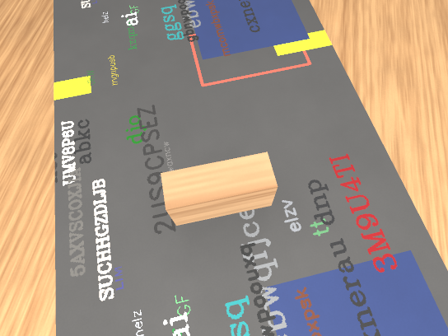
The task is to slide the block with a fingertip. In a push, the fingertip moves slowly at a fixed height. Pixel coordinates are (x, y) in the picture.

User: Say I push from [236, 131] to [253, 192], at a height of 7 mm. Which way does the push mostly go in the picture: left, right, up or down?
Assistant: down

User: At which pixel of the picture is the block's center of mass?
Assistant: [219, 190]

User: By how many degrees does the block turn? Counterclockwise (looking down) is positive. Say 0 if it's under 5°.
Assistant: -43
